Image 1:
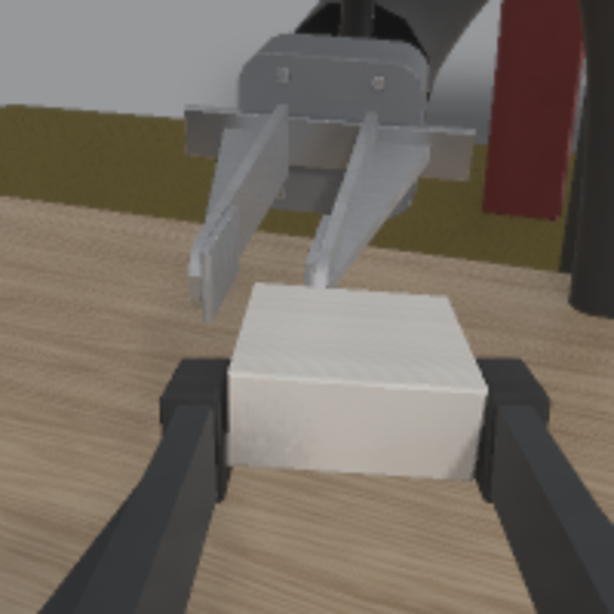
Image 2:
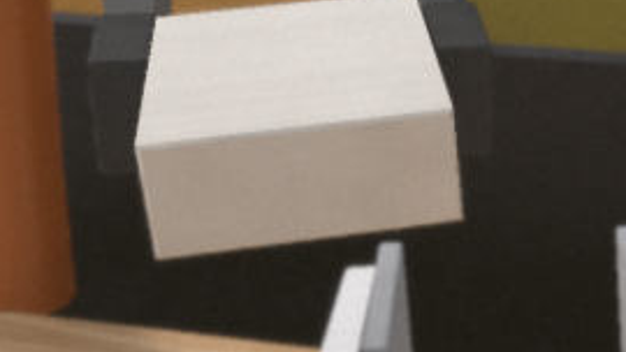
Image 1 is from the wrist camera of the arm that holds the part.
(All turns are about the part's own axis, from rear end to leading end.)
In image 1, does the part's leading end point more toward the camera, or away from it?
Away

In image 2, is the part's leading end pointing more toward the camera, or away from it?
Toward

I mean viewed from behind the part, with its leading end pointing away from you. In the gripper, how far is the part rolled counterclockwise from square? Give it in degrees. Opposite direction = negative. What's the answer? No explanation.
-4
